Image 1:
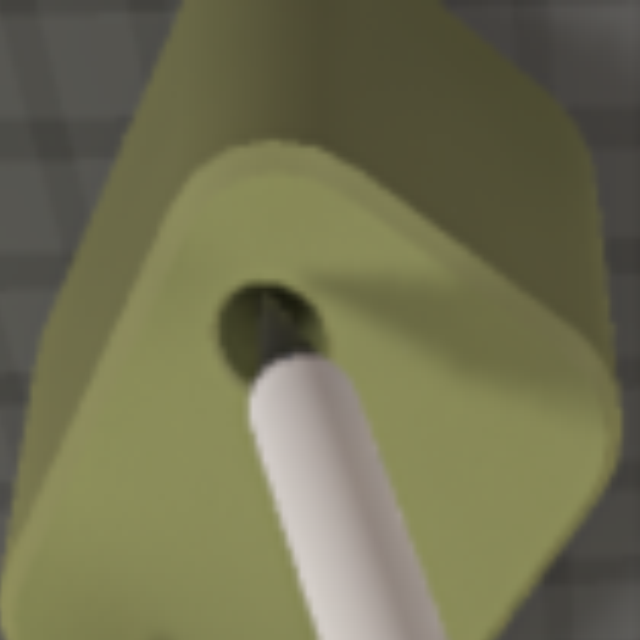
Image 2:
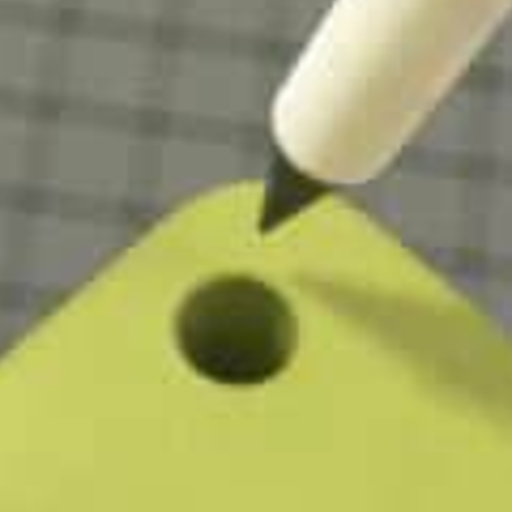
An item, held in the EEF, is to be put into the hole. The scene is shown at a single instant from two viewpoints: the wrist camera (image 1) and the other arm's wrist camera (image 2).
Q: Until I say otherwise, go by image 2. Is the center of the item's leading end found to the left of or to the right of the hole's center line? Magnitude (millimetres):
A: 0.4 mm right
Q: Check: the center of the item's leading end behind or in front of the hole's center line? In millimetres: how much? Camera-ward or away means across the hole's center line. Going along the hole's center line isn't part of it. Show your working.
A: Image 2: leading end at (262, 229), hole at (238, 327)
Image 1: leading end at (265, 297), hole at (273, 343)
Let g be the gap along the axis, d the offset away from image 2's camera, and s the offset to the right in image 2
s ≈ 0.4 mm
In image 2 it looks 8.1 mm out along the axis: 0.45 g + 0.89 d = 8.1
In image 1 it looks -3.3 mm out along the axis: 0.49 g - 0.85 d - 0.17 s = -3.3
Solving: g = 4.9 mm, d = 6.6 mm
Answer: 6.6 mm behind
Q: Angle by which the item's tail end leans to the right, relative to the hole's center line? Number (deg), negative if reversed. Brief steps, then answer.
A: Leading end at (262, 229)
20 mm back along its center line: (351, 103)
If it were straight, that would be at (289, 85)
The difference has a component of 63.8 px to the right
At about 14.48 px/mm, that's 63.8 / 14.48 = 4.4 mm
Its tail end leans asin(4.4 / 20) = 13° that way, so its leading end points to the left
Answer: 13
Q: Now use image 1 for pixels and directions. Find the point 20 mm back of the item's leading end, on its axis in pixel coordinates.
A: (313, 435)
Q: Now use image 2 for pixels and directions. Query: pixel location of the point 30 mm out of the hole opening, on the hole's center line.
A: (276, 121)
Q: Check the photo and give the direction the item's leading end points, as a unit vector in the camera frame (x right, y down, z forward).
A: [-0.23, 0.36, 0.90]
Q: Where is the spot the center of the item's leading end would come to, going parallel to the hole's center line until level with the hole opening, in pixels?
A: (256, 259)
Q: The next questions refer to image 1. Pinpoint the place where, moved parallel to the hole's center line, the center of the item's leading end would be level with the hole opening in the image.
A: (267, 266)
